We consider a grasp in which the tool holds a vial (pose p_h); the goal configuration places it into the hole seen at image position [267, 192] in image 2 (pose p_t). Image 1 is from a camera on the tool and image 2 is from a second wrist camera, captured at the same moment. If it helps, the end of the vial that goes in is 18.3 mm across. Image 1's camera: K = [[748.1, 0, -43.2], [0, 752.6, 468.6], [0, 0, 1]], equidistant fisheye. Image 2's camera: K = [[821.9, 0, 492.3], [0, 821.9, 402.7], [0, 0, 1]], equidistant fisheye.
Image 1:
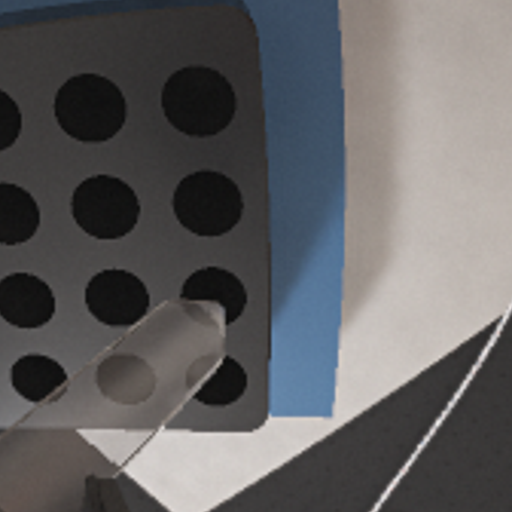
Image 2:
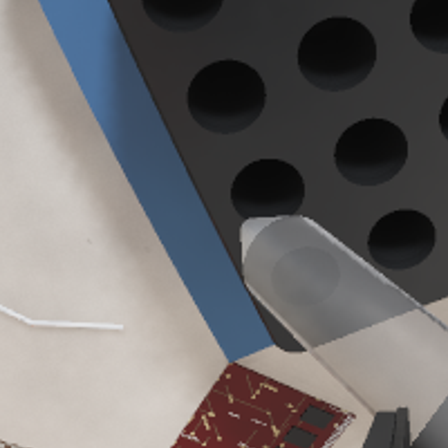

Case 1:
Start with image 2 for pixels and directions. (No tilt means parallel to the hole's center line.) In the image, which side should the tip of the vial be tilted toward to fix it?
Right
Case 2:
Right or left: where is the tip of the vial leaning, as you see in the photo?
left
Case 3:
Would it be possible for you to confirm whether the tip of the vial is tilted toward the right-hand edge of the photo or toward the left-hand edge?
It is tilted toward the left-hand edge.
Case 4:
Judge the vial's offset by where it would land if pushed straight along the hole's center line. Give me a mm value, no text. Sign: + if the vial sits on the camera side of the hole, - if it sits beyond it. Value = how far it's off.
11
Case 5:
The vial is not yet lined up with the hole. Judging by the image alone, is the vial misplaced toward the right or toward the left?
Toward the left
